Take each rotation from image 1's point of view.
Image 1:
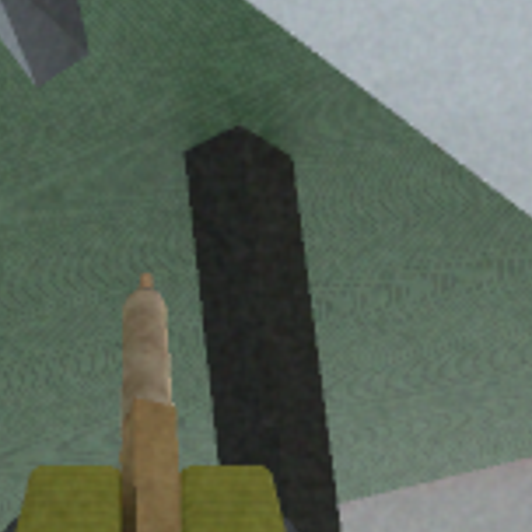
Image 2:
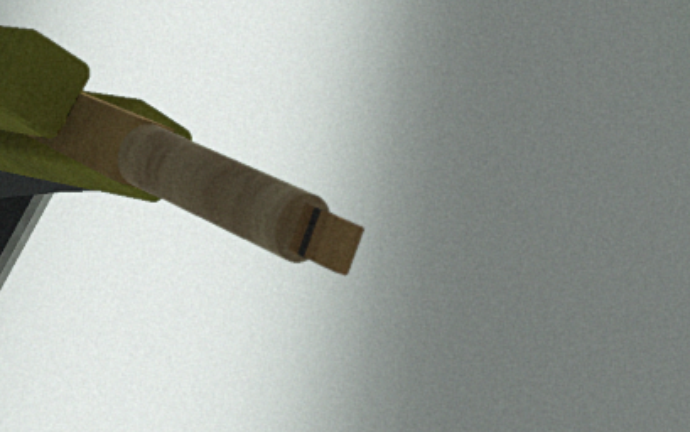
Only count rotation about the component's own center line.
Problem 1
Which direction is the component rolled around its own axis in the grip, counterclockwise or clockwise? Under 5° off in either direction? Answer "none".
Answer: Clockwise
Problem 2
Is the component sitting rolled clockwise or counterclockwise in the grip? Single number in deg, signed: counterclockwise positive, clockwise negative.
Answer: -13
